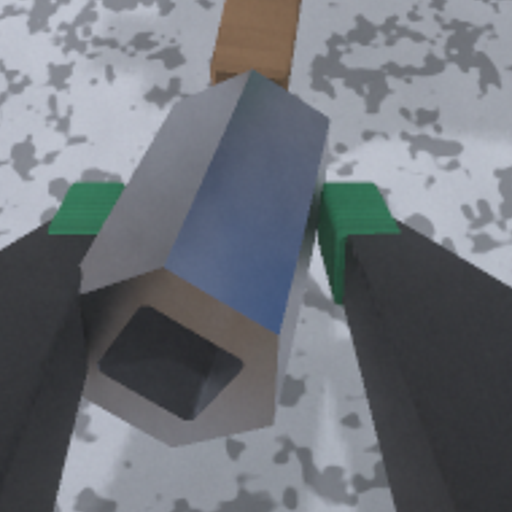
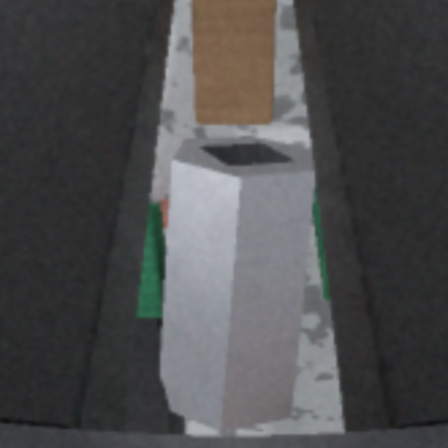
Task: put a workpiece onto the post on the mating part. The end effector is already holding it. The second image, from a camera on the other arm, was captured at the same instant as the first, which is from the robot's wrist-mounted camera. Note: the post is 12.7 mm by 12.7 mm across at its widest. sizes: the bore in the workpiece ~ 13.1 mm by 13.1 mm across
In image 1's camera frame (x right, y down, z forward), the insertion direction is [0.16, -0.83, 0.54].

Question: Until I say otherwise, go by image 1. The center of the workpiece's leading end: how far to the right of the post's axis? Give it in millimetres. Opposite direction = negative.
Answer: 2

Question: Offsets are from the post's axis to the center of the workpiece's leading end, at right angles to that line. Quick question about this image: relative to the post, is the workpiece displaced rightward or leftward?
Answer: It's displaced rightward.

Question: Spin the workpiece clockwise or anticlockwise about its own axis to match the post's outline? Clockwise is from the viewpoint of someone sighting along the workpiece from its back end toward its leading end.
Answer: Anticlockwise

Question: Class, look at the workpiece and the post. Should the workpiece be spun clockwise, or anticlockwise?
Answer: anticlockwise

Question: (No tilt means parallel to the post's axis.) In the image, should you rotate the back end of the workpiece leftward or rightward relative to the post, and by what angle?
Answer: Rightward, 6°

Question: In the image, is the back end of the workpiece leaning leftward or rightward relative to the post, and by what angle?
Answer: Leftward, 6°

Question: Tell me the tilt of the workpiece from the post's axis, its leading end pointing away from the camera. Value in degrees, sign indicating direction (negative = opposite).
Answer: 28

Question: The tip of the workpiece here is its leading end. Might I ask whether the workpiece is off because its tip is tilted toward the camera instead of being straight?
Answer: No
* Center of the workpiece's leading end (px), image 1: [251, 149]
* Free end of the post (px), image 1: [247, 94]
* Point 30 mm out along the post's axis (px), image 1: [216, 259]
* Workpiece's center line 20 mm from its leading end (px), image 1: [224, 219]
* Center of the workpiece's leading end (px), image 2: [246, 154]
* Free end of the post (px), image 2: [233, 104]
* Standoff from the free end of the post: 11 mm
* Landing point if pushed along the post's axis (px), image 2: [246, 107]
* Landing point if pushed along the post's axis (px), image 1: [261, 92]
